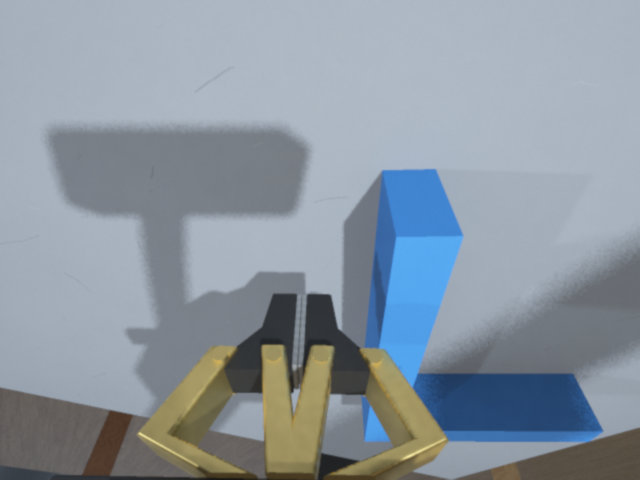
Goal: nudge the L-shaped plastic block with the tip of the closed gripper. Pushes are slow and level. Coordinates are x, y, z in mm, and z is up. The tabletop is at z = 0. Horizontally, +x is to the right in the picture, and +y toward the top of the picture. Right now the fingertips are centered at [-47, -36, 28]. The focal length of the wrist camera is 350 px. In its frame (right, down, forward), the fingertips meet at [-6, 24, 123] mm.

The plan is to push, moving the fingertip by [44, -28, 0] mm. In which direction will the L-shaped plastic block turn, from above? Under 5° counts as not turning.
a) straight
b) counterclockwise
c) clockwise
c
